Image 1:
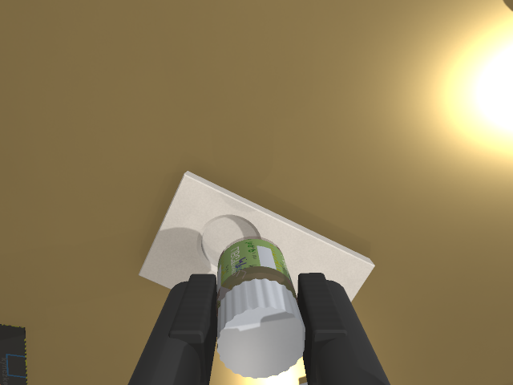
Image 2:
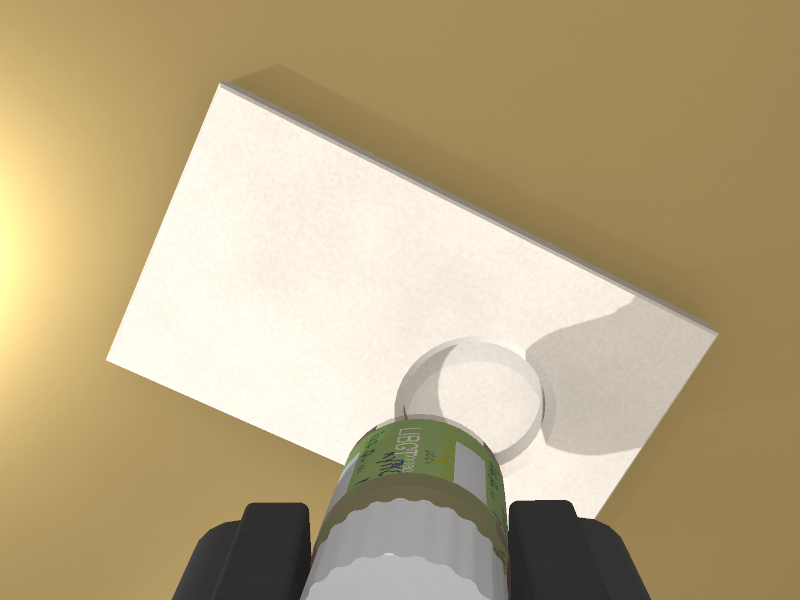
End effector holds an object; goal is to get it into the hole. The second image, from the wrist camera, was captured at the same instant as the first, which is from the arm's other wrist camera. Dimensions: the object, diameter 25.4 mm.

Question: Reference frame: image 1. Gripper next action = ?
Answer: Tilt the object's rear end 6 degrees left and 4 degrees closer to the camera, pivoting on its leading end. Move the object 9.8 mm left and 3.4 mm farther from the camera. Then slide it straight in.
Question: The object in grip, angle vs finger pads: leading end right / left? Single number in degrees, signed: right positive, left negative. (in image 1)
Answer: -5
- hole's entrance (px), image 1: [229, 245]
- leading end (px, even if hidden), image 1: [251, 263]
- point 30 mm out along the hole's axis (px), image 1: [222, 280]
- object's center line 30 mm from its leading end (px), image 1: [258, 319]
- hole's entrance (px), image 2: [475, 412]
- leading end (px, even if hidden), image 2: [423, 484]
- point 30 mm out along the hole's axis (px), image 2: [493, 503]
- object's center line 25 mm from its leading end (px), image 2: [410, 576]
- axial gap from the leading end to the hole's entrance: 21.2 mm
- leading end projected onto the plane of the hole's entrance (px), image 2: [420, 423]
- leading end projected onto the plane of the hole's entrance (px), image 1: [251, 241]
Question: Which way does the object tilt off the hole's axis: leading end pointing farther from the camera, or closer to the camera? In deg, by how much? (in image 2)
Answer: farther, 5 degrees
